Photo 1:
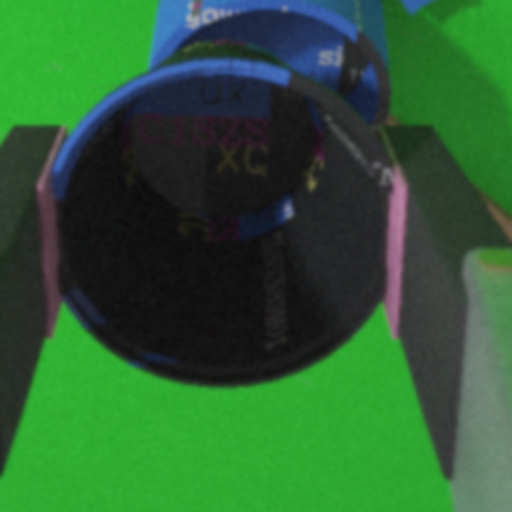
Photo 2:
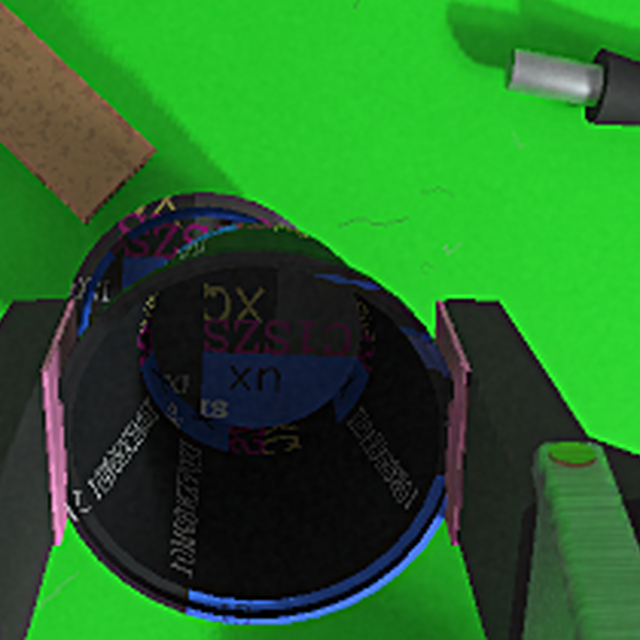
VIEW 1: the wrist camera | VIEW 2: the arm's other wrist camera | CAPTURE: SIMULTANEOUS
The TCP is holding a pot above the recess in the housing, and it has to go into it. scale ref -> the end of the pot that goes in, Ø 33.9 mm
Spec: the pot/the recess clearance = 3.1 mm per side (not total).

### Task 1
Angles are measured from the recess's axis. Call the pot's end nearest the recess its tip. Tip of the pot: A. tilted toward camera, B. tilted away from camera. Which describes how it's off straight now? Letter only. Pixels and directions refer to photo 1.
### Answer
B
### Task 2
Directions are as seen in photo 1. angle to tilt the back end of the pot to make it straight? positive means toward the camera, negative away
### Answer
-21°
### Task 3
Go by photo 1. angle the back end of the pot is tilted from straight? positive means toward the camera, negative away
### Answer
+21°
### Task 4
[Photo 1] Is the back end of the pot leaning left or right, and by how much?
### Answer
Right, 2°
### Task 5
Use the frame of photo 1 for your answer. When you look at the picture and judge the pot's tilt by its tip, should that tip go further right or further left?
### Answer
The tip should go further right.
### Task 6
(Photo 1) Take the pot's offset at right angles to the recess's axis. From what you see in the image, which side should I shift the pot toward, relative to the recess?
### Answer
The right
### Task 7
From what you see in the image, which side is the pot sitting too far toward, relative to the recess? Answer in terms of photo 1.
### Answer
The left
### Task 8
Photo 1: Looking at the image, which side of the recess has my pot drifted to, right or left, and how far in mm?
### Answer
Left, 8 mm
